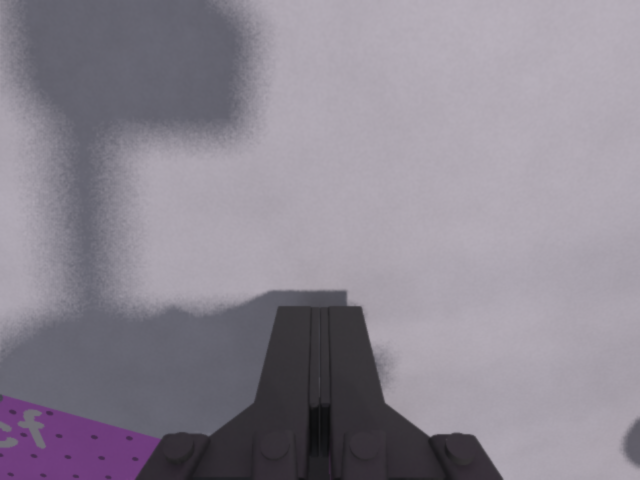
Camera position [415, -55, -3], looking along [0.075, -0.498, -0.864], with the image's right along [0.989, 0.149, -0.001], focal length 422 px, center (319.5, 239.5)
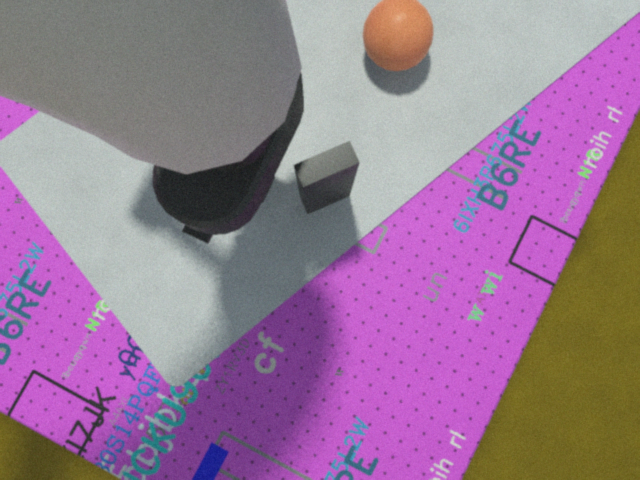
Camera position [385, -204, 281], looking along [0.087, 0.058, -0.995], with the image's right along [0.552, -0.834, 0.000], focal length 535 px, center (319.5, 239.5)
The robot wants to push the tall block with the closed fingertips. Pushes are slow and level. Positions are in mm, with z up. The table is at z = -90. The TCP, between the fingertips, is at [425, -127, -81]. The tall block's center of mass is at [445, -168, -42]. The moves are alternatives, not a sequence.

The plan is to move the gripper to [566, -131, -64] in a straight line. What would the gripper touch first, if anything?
The ball

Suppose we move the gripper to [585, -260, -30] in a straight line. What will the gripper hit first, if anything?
The tall block

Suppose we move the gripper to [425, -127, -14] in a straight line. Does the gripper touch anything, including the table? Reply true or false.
false

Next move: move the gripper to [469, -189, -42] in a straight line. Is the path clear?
No
